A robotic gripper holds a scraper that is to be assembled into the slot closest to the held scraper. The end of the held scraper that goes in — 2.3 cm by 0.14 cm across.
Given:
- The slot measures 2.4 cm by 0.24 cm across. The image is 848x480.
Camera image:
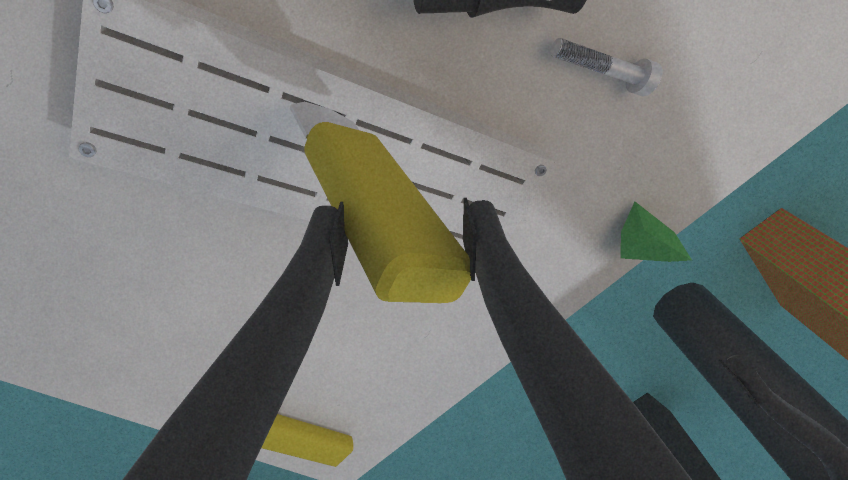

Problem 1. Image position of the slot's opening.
[314, 106]
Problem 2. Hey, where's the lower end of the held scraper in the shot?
[316, 106]
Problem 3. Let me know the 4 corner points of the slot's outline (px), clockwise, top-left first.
[283, 92], [345, 115], [343, 120], [281, 98]
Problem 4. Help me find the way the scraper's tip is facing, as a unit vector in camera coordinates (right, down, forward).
[-0.41, -0.60, 0.69]
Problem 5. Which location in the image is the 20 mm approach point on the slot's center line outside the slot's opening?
[315, 125]
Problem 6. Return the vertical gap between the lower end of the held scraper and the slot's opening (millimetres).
10.2 mm
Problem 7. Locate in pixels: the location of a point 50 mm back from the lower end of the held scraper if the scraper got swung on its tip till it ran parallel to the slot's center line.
[320, 165]
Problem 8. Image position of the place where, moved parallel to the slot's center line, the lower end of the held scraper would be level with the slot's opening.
[316, 97]
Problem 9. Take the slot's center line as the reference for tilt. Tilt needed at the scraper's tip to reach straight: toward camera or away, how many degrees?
Away, 5°
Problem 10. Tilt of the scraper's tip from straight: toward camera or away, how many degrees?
Toward, 5°
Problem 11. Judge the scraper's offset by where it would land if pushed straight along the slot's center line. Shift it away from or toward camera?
Away
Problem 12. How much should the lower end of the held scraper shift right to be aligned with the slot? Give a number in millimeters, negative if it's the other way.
-1.0
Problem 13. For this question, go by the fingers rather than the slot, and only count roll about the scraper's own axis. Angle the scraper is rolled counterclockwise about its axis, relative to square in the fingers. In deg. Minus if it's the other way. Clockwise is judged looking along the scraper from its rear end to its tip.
-28
